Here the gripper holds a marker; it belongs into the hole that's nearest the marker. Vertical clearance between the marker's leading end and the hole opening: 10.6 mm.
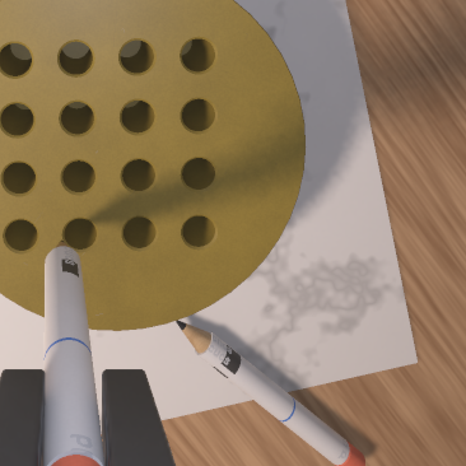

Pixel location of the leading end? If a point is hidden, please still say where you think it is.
[61, 241]
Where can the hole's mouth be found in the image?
[80, 234]
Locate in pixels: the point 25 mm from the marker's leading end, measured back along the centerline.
[63, 278]
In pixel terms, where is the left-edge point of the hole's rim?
[64, 234]
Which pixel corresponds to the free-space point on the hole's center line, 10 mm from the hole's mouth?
[80, 247]
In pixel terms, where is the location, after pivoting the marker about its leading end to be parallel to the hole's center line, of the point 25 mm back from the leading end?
[59, 279]
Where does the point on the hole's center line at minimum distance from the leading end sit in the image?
[80, 248]
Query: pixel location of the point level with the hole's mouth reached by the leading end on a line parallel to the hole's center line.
[62, 228]
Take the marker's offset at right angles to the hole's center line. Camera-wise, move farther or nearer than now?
Farther
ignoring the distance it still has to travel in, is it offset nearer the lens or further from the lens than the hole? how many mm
nearer the lens, 2.3 mm
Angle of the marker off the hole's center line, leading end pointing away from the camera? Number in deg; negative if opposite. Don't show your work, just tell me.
0.9
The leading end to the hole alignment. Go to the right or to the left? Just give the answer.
Right
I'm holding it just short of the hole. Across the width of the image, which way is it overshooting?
To the left.
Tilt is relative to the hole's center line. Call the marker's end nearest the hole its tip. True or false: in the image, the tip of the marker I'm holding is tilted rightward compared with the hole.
False
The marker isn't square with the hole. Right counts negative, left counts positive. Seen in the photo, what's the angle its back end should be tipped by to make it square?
2.6°
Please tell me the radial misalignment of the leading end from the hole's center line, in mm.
7.2
